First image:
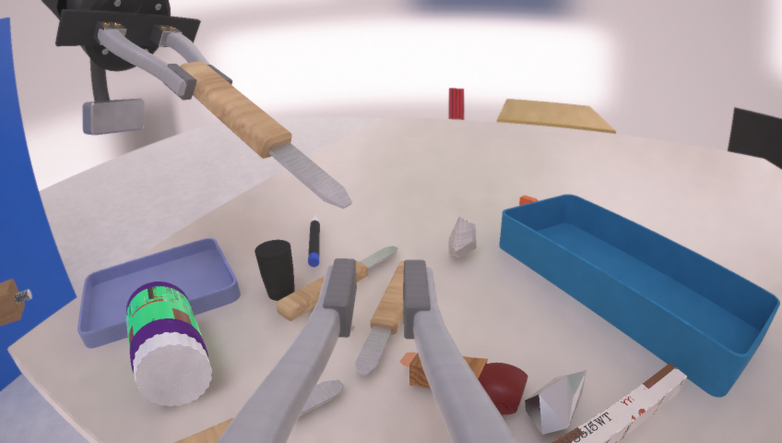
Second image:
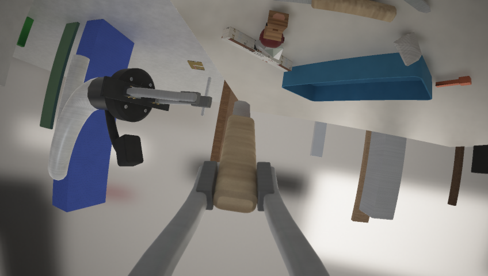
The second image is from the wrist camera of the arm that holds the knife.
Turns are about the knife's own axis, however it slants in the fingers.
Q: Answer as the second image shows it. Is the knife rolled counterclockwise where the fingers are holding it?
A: No
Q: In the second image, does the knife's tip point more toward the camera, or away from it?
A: Away
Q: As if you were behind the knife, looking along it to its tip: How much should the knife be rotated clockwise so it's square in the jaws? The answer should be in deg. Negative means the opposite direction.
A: -10
